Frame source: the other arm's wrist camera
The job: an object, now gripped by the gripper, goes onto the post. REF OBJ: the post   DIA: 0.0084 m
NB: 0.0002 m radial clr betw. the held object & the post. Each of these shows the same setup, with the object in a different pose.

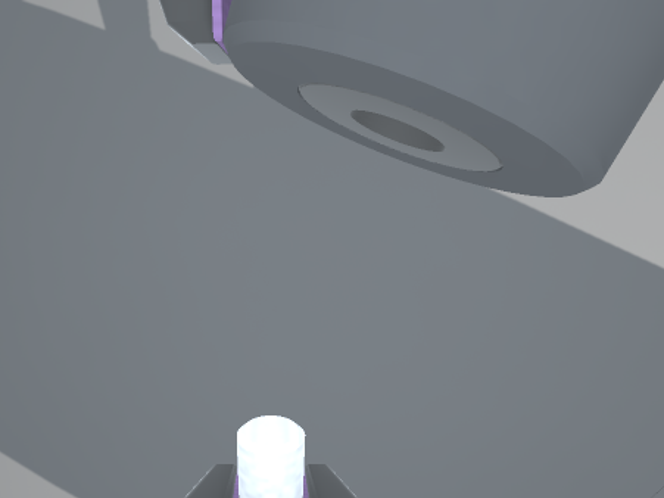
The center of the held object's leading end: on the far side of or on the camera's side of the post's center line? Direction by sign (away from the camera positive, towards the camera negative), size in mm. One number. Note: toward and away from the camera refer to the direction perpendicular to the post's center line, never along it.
-1.2
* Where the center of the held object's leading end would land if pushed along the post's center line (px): x=364, y=441
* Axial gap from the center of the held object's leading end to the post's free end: 31.8 mm

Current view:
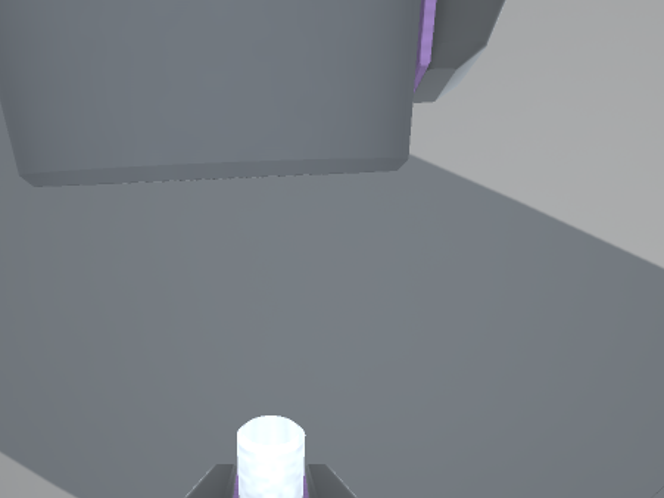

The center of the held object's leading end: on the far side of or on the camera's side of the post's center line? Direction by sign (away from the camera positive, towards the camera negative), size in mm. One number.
-2.6
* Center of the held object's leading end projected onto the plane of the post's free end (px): x=232, y=442
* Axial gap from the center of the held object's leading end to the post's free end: 28.1 mm

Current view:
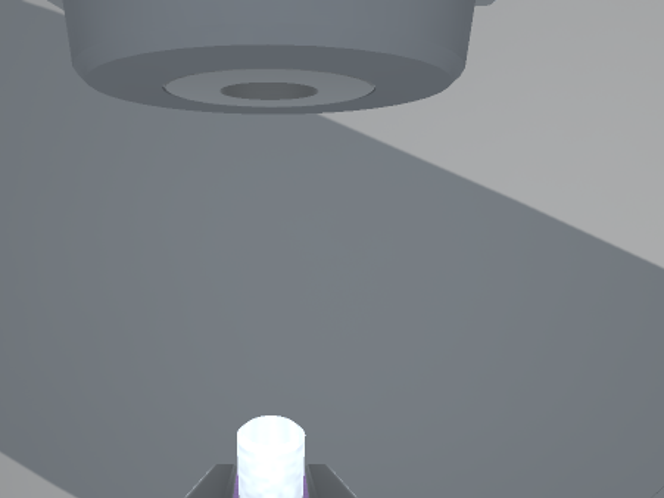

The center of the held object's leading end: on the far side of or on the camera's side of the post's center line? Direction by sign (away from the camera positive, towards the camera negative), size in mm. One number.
0.0
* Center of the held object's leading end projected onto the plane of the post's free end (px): x=269, y=429
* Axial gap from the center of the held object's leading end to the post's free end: 35.1 mm

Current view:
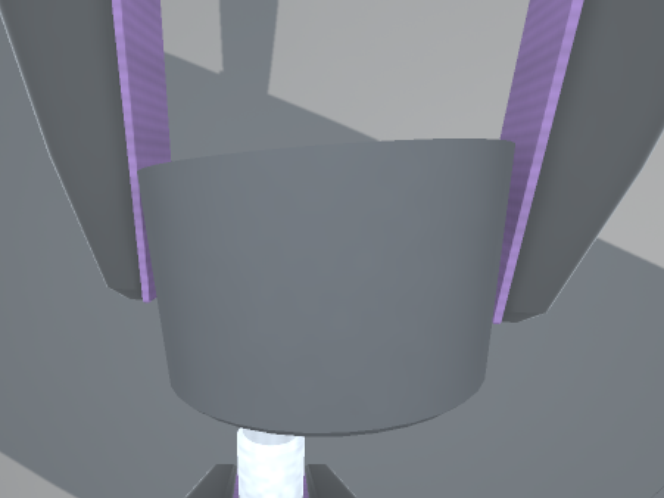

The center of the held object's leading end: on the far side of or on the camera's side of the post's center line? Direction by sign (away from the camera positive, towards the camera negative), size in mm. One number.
-1.8
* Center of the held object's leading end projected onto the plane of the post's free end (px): x=317, y=439
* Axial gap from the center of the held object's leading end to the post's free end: 9.6 mm
